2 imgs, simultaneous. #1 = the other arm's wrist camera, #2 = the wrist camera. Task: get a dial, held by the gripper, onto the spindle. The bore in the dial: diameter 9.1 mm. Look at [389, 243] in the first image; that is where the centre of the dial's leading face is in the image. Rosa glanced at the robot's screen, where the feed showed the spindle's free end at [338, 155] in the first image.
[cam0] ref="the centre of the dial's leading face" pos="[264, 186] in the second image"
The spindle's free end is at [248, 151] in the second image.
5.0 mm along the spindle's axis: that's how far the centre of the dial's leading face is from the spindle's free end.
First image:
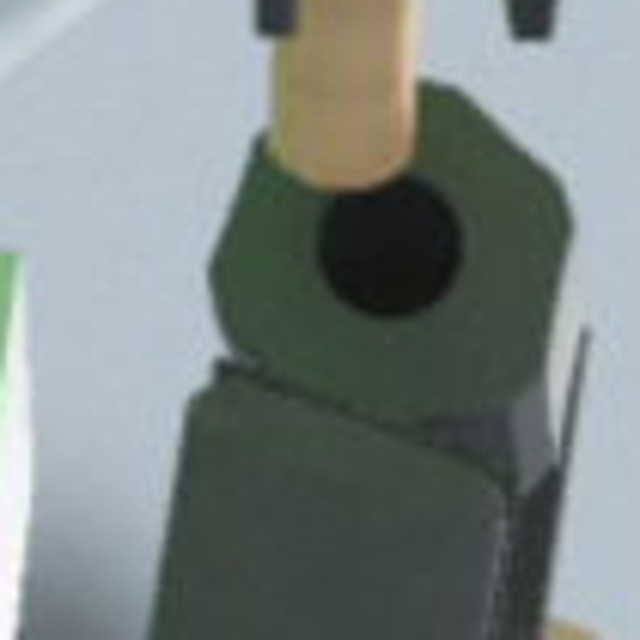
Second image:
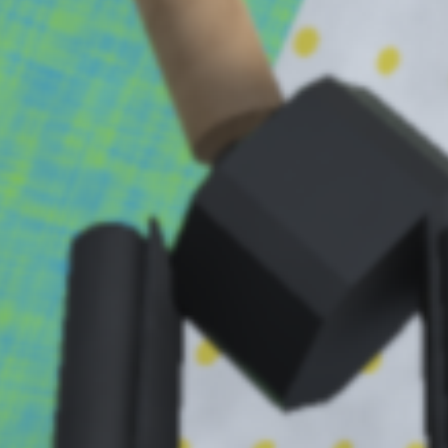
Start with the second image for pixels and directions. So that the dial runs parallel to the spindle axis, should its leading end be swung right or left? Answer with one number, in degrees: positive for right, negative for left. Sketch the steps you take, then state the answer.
Leading end at [264, 186]
10 mm back along its center line: [358, 270]
If it were straight, that would be at [310, 301]
The difference has a component of 56.5 px right
At about 13.42 px/mm, that's 56.5 / 13.42 = 4.2 mm
Its rear end leans asin(4.2 / 10) = 25° that way, so its leading end points left
Answer: 25
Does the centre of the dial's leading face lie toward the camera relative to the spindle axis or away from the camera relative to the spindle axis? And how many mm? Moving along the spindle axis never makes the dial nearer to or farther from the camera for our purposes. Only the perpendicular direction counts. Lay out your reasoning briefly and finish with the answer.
The second image: leading end at [264, 186], spindle at [248, 151]
The first image: leading end at [389, 243], spindle at [338, 155]
Let g be the gap along the axis, d the offset away from the second image's camera, and s the offset to the right in the second image
s ≈ 0.2 mm
In the second image it looks 3.0 mm out along the axis: 0.91 g + 0.42 d = 3.0
In the first image it looks 3.3 mm across the axis (right is positive): -0.91 d + 0.41 s = 3.3
Solving: g = 4.9 mm, d = -3.5 mm
Answer: toward, 3.5 mm
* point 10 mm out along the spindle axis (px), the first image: [332, 290]
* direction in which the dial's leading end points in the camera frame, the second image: [-0.73, -0.59, 0.36]
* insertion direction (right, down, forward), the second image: [-0.37, -0.80, 0.47]
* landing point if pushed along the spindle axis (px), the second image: [242, 132]
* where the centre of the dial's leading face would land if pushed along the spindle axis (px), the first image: [393, 174]
